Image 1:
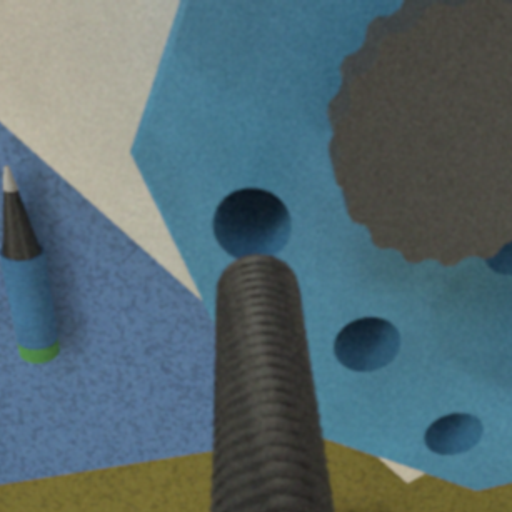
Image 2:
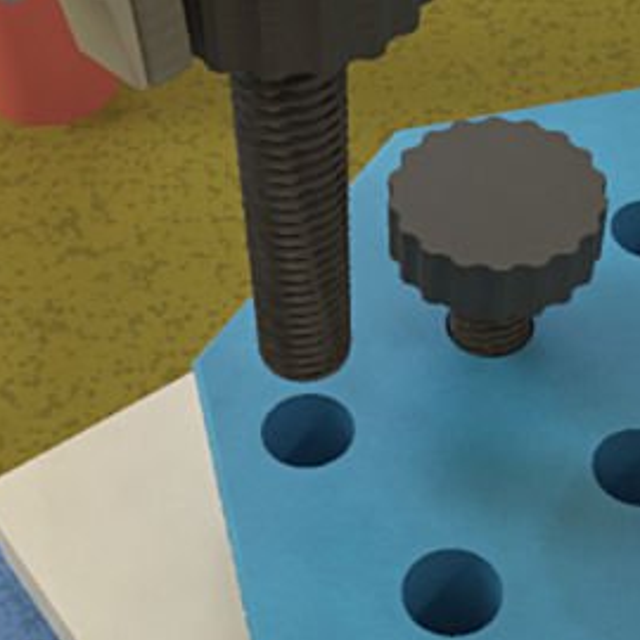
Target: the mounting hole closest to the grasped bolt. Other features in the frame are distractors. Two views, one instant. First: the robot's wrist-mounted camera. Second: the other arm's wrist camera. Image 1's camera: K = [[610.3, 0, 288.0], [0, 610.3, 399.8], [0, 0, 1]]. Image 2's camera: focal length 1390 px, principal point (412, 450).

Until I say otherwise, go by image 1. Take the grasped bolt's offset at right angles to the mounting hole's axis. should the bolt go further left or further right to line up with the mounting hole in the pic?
further left
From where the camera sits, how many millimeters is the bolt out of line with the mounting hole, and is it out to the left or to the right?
1.6 mm, to the right
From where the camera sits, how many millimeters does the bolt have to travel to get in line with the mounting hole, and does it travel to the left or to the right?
1.6 mm, to the left
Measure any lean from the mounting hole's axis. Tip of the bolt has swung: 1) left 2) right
1
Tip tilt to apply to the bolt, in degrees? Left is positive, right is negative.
-2°
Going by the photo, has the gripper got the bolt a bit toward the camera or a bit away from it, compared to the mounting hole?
A bit away from the camera, 1.4 mm.
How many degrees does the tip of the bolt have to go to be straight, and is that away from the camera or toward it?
2°, away from the camera
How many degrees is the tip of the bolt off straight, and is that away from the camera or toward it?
2°, toward the camera
